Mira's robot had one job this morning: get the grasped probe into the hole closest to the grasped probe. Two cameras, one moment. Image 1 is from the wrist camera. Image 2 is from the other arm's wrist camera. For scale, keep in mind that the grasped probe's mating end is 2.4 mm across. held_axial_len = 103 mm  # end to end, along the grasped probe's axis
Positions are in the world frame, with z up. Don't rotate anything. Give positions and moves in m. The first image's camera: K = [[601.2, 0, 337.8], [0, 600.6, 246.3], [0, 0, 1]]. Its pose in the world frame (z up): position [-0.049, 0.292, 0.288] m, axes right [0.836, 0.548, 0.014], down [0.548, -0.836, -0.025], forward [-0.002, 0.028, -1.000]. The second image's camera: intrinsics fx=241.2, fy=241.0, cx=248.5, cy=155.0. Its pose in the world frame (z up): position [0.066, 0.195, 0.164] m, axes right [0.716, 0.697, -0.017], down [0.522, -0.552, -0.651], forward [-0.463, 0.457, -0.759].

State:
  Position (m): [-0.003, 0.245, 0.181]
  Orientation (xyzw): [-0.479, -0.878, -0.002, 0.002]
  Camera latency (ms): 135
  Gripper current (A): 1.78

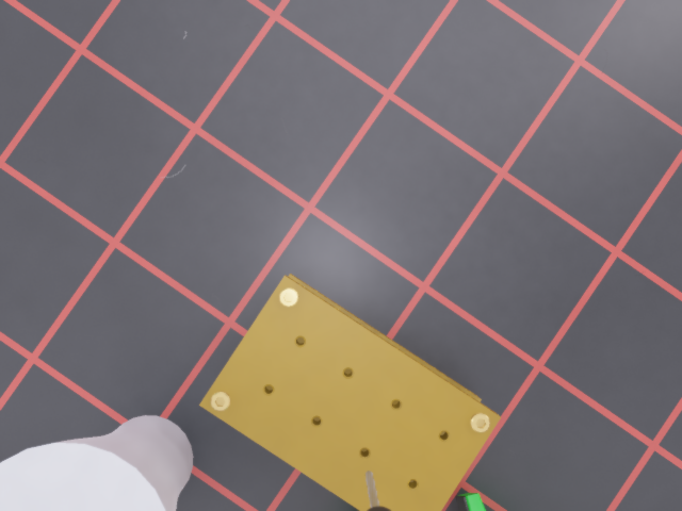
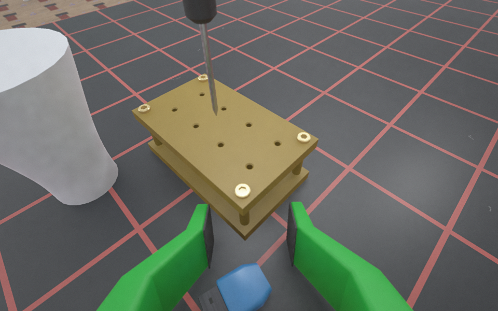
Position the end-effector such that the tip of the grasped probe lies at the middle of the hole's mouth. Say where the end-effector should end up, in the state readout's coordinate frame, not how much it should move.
[-0.003, 0.245, 0.163]
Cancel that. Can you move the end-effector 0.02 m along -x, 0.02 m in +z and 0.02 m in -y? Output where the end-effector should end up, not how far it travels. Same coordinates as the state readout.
[-0.023, 0.225, 0.201]
